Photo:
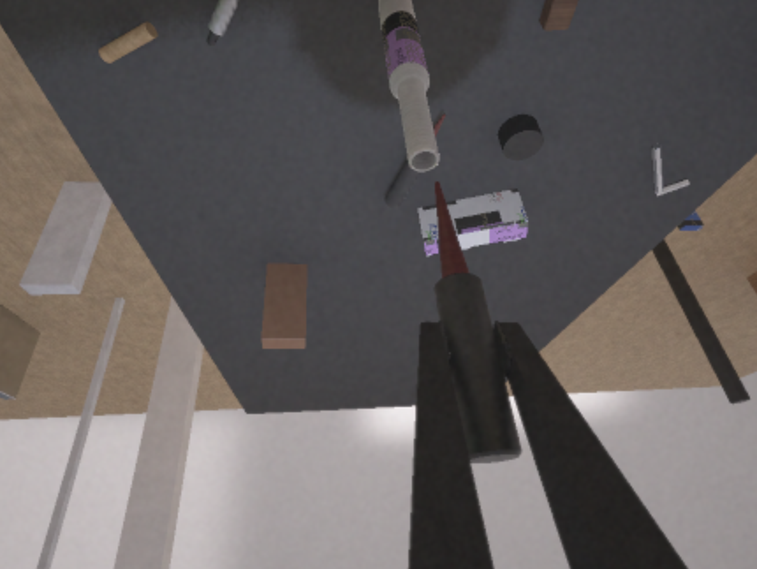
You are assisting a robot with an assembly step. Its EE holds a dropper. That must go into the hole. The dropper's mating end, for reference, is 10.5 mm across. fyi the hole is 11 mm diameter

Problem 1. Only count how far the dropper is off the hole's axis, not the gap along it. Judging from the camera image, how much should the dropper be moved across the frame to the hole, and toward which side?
3.6 mm toward the left
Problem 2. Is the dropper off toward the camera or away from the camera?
toward the camera
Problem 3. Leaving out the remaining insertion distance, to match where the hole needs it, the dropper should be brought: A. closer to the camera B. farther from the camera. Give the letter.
B
